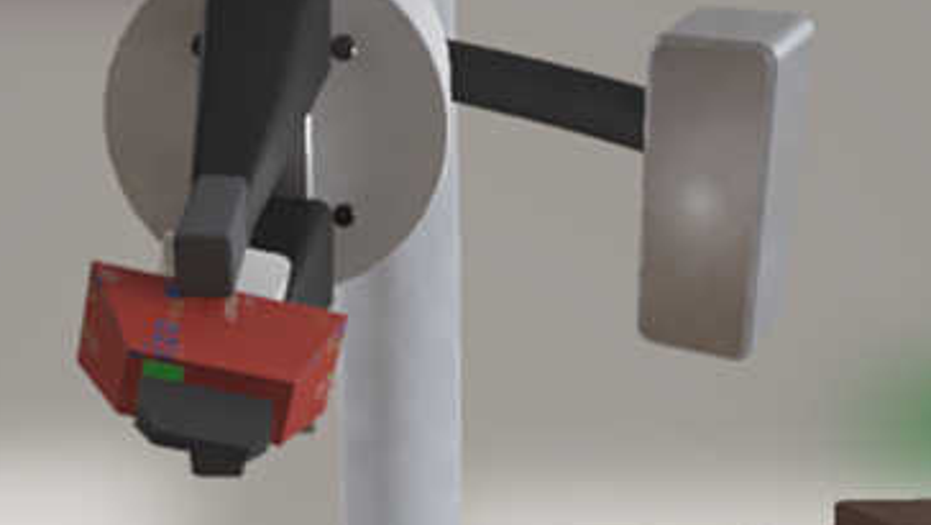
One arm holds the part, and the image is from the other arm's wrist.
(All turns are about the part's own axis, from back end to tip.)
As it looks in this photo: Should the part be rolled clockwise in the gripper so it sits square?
No

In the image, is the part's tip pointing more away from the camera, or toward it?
Toward
